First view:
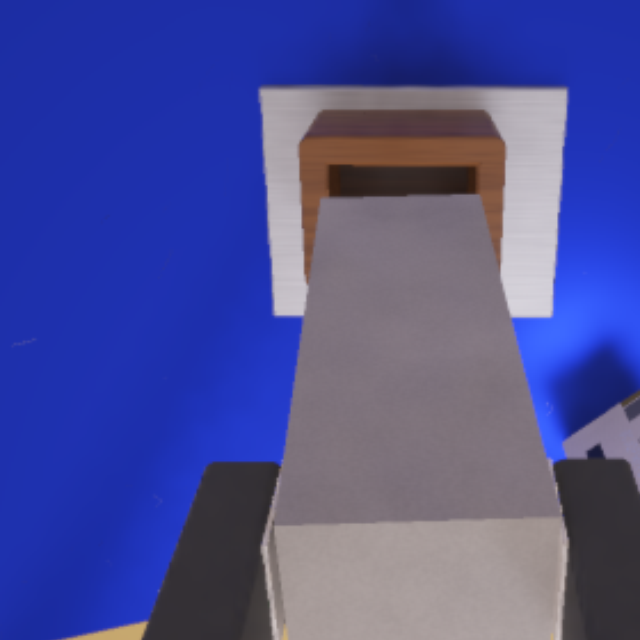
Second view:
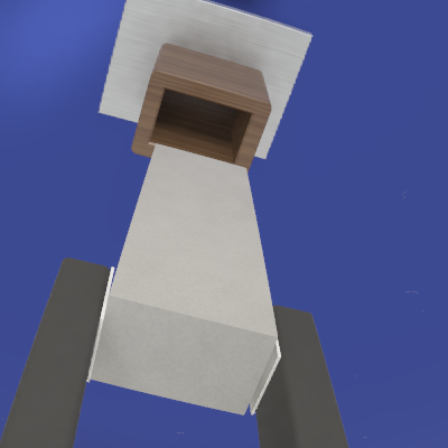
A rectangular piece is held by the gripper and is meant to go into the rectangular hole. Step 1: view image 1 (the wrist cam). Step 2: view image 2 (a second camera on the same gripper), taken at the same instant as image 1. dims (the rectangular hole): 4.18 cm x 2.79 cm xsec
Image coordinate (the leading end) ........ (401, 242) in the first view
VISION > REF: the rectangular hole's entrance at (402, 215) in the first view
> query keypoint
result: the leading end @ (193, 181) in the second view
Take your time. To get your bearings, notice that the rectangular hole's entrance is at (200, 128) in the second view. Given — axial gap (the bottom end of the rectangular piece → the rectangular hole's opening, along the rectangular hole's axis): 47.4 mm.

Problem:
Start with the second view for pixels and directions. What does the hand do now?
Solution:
Swing the rectangular piece's tail end 8 degrees away from the camera, pivoting on its leading end. Move the rectangular piece 4.5 mm toward the camera. Then guide it straight in.
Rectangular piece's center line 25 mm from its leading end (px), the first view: (403, 287)
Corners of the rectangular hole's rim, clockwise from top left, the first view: (327, 165), (477, 166), (474, 263), (330, 263)
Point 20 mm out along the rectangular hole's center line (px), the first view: (401, 233)
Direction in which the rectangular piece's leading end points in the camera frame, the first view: [-0.03, -0.56, 0.83]
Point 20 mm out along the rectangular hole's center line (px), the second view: (199, 145)
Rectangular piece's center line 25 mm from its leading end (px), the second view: (192, 204)
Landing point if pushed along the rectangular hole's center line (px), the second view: (197, 137)
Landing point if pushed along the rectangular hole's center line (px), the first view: (403, 199)

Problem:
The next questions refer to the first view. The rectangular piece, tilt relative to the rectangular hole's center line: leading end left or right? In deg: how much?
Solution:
2 degrees left
